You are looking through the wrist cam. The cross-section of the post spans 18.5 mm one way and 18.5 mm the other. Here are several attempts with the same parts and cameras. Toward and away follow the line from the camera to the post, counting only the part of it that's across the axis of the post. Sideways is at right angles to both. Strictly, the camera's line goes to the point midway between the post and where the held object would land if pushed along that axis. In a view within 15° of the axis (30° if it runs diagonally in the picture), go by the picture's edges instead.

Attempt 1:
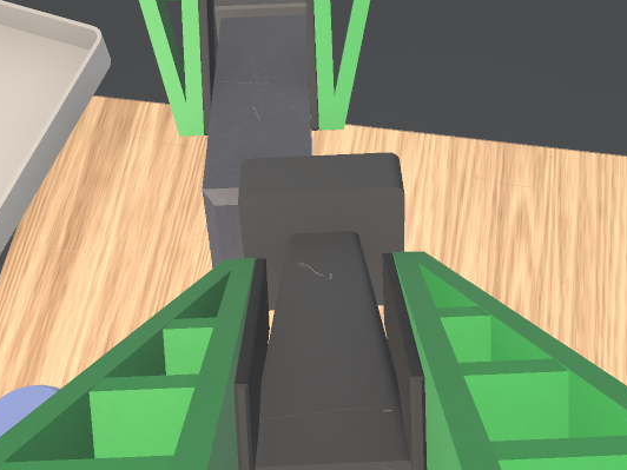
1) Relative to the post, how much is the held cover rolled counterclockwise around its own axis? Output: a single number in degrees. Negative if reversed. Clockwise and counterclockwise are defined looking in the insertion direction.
0
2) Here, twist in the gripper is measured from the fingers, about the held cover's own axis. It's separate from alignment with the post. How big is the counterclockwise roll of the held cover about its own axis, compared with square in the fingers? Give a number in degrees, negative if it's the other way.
0
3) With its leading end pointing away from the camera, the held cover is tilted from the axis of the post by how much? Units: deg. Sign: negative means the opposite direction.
0
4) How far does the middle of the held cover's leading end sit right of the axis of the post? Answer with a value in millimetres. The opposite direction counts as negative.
+10

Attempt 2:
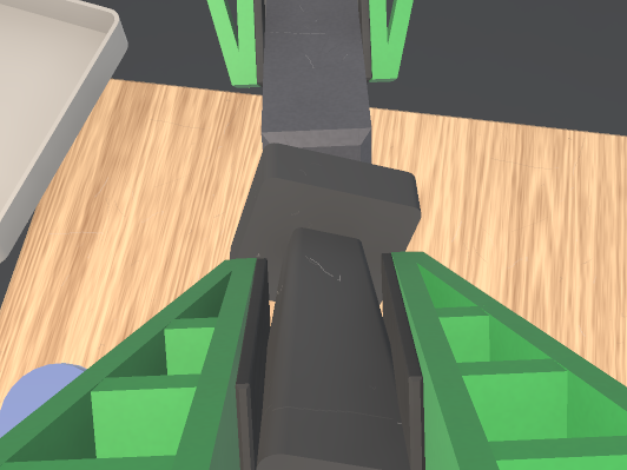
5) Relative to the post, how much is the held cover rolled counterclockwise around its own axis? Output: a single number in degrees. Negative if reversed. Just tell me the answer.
-19
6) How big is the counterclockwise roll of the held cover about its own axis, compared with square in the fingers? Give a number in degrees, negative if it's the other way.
-19
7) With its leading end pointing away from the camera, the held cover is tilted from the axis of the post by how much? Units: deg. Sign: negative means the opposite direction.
0
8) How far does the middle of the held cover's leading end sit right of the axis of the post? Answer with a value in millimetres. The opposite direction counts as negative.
0

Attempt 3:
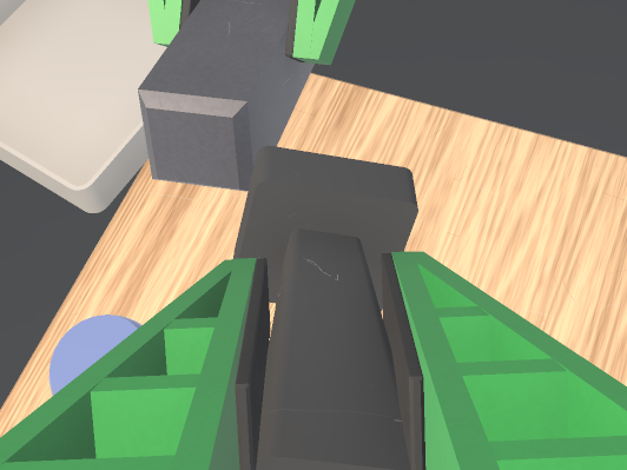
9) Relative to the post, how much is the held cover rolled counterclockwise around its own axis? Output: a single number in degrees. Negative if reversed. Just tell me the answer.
-14
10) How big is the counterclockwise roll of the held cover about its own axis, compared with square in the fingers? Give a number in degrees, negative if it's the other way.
-14
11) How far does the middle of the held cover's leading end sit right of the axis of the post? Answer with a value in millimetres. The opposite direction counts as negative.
+23
